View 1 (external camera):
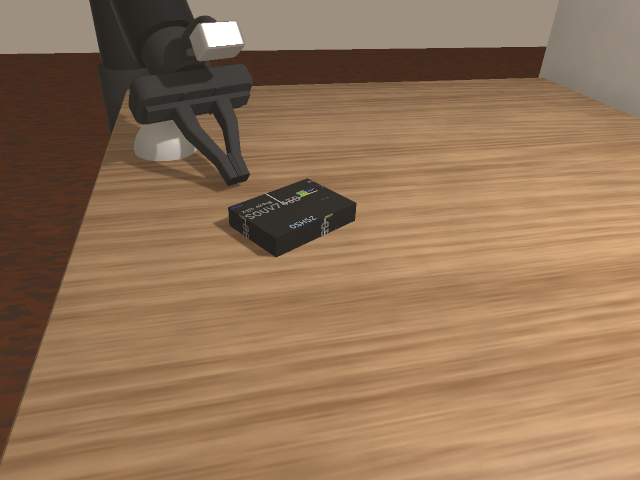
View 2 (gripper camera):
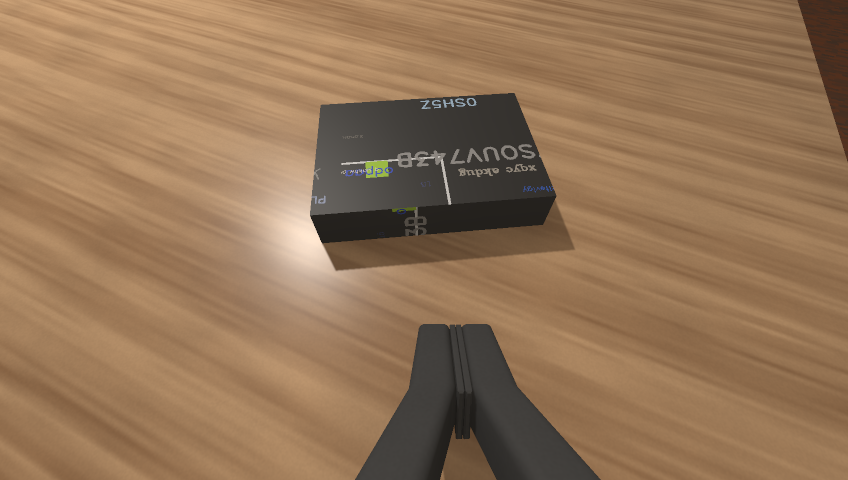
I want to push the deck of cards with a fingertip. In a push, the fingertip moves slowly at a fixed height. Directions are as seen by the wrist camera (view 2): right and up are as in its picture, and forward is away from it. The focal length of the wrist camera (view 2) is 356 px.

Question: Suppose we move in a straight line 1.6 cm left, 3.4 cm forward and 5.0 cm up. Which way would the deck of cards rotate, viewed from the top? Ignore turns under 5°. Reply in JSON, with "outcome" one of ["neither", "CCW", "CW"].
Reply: {"outcome": "CW"}
